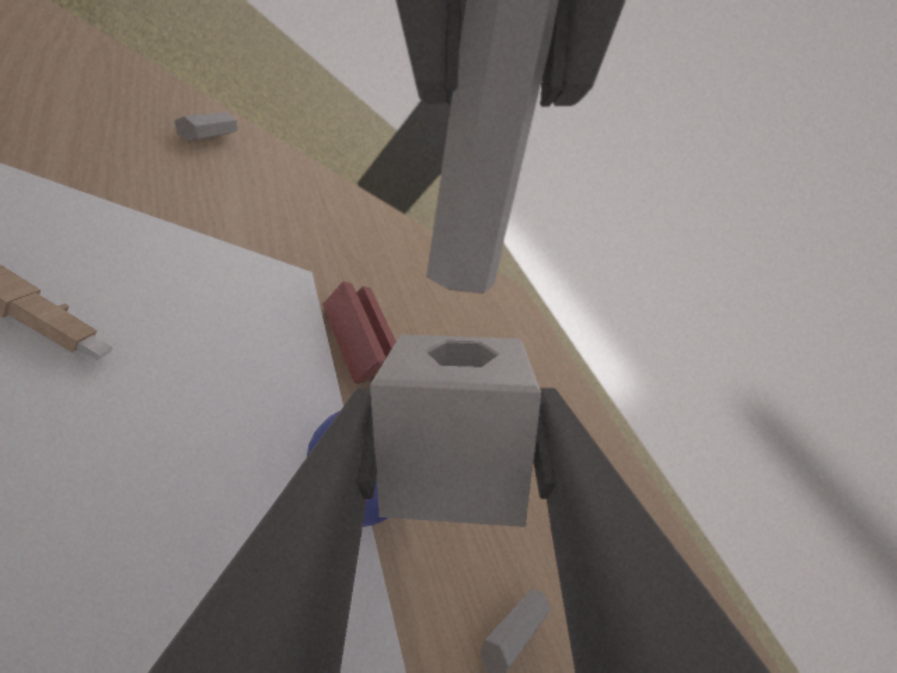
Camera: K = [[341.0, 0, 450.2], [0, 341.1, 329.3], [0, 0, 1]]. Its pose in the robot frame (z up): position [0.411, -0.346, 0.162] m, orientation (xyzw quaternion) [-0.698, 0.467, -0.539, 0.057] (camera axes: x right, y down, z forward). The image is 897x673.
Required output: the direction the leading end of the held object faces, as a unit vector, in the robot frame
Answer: [-0.20, -0.55, -0.81]
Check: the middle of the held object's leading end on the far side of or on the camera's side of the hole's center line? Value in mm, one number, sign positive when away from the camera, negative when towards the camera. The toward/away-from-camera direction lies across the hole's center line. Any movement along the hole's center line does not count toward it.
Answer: -5.8
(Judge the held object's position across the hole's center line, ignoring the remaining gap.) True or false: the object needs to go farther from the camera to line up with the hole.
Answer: True
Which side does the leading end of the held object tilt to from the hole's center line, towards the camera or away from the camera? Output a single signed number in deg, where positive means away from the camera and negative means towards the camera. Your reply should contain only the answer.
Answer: 5
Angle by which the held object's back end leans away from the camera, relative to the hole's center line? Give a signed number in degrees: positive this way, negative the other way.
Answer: -5
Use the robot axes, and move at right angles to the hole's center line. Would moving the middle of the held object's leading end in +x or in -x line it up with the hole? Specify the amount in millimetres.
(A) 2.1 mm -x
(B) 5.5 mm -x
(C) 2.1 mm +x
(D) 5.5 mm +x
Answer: D
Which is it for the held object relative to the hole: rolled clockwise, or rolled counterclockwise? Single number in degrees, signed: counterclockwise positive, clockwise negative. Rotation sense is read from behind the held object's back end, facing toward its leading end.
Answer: 13
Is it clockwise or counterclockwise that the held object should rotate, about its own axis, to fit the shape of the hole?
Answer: Clockwise
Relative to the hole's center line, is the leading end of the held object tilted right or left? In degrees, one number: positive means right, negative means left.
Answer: -9
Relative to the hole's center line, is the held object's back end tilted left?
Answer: No
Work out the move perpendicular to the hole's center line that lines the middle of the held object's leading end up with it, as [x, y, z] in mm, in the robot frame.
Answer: [5.5, -2.1, -0.4]
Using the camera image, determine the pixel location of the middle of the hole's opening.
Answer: (462, 352)
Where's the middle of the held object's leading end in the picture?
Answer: (460, 282)
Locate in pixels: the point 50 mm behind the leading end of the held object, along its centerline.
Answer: (509, 23)
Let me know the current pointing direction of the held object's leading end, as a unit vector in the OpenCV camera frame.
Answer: [-0.17, 0.90, 0.40]
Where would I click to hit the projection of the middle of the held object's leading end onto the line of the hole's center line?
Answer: (464, 278)
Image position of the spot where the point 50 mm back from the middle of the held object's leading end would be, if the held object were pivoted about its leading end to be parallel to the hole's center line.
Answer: (466, 29)
